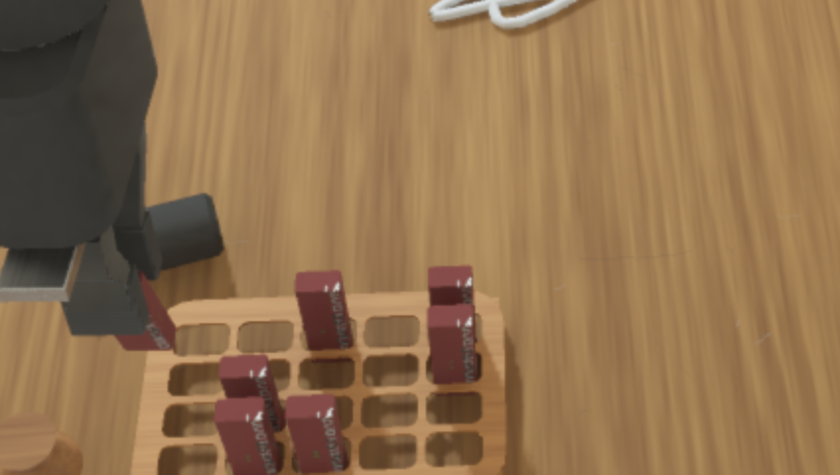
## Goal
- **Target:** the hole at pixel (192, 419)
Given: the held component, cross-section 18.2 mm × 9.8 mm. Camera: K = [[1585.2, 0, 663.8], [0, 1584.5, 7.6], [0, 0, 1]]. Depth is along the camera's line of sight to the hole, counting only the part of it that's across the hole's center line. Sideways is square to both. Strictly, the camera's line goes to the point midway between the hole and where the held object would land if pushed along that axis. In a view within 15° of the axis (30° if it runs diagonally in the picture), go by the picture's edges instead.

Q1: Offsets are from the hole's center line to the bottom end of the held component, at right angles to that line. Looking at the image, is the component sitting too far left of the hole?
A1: Yes
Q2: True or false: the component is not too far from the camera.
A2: True
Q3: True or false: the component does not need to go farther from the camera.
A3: False
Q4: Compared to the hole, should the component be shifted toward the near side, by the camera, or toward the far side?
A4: Toward the far side, 6 mm.
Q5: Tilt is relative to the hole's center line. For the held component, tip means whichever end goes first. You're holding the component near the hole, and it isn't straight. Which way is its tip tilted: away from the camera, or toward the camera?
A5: away
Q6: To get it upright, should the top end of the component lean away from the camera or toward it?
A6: away
